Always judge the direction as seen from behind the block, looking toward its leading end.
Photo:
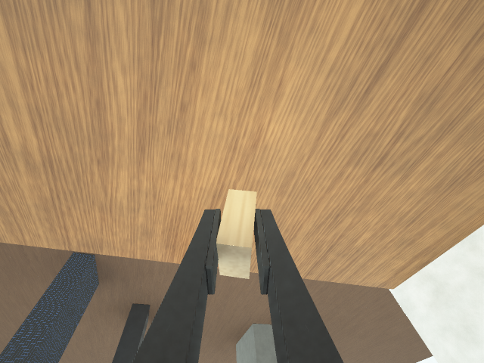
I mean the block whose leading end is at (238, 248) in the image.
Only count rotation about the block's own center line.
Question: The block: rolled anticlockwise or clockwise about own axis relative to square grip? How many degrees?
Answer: clockwise, 8 deg
